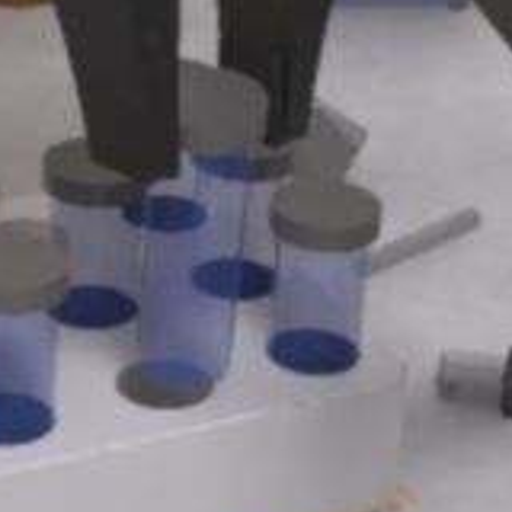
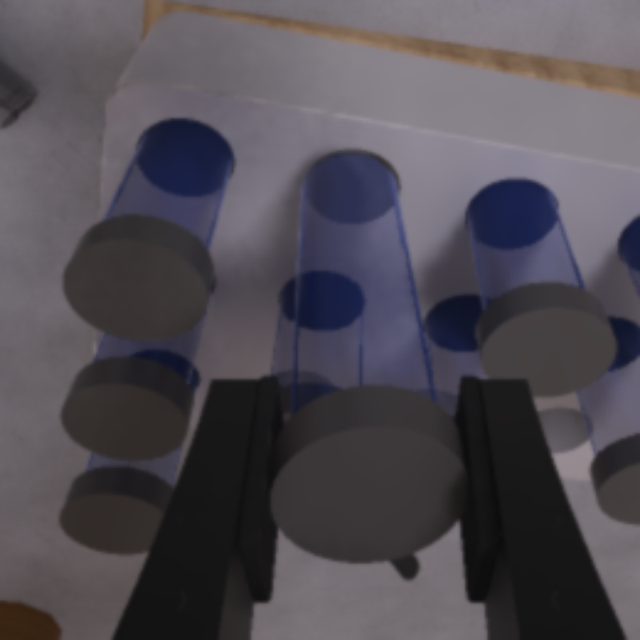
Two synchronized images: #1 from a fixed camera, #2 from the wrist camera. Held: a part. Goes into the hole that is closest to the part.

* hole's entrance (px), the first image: (164, 384)
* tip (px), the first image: (181, 362)
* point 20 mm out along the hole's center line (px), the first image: (169, 297)
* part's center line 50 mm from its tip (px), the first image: (201, 153)
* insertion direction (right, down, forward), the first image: [-0.08, 0.91, 0.40]
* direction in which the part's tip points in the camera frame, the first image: [-0.11, 0.85, 0.52]
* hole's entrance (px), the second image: (352, 187)
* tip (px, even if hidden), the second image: (348, 193)
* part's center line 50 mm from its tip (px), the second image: (364, 406)
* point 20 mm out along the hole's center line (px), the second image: (350, 258)
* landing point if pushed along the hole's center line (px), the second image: (349, 171)
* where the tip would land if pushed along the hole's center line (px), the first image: (180, 392)

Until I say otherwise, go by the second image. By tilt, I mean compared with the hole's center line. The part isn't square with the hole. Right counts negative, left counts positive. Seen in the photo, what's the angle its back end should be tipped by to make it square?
3.6°

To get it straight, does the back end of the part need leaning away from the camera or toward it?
Away from the camera

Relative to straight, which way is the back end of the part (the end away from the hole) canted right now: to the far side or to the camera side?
Camera side

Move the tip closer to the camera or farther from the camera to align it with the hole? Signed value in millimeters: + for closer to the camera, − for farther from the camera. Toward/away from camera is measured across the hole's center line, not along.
-4.3

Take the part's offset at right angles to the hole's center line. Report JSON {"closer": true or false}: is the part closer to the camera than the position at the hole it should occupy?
{"closer": true}

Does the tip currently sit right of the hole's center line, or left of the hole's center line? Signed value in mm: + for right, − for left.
-0.7
